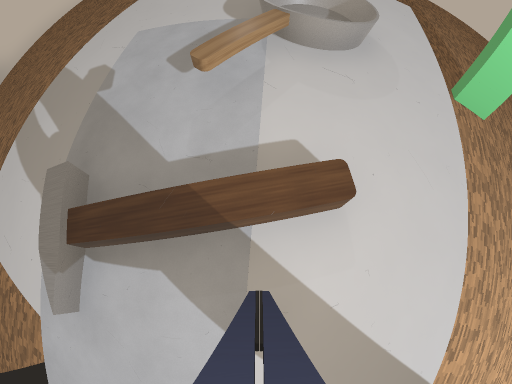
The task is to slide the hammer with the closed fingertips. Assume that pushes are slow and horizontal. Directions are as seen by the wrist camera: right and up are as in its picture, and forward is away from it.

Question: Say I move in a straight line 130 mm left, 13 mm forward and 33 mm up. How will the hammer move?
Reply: It slides, and turns counterclockwise by about 15° (seen from above).
